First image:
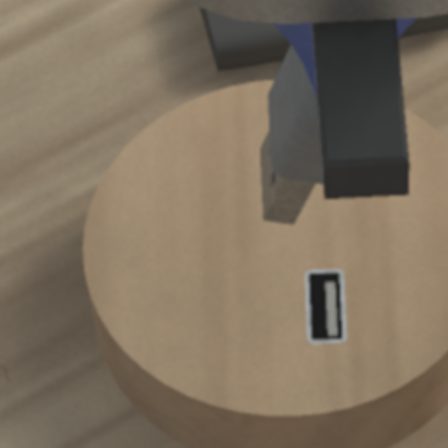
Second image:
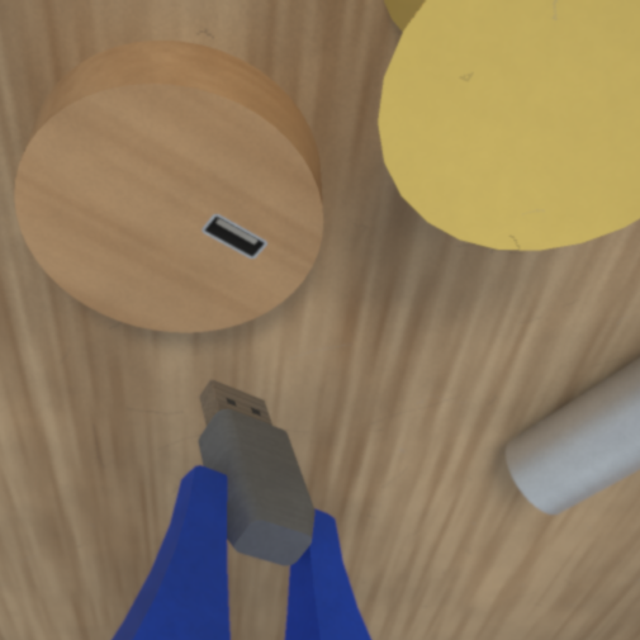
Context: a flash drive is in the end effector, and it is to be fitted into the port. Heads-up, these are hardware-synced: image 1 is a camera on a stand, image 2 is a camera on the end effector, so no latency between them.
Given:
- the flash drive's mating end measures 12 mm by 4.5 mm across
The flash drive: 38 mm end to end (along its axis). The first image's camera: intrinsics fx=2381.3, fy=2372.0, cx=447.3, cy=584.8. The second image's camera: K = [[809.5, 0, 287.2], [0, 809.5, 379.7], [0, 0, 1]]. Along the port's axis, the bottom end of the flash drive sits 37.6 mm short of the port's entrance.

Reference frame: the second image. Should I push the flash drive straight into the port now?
Not yet. Swing the flash drive's tail end 11° left and 15° away from the camera, pivoting on its tip. Move the flash drive 1 mm left and 8 mm towards the camera. Then guide it straight in.
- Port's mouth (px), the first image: [325, 306]
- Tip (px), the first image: [276, 187]
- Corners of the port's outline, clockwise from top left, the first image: [308, 273], [339, 272], [343, 339], [311, 340]
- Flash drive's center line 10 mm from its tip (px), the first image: [297, 146]
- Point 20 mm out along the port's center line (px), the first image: [322, 229]
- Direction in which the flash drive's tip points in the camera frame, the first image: [-0.34, 0.41, 0.85]
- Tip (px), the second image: [232, 398]
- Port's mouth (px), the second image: [234, 236]
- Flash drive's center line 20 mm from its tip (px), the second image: [251, 466]
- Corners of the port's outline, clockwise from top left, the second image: [216, 215], [265, 243], [252, 257], [203, 230]
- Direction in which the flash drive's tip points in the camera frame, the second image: [-0.22, -0.56, 0.80]
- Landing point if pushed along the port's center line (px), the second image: [239, 265]
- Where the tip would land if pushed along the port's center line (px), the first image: [286, 336]
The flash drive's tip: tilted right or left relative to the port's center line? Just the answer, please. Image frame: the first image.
Left
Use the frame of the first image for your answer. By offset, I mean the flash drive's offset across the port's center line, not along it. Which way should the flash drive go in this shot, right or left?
It should go right.
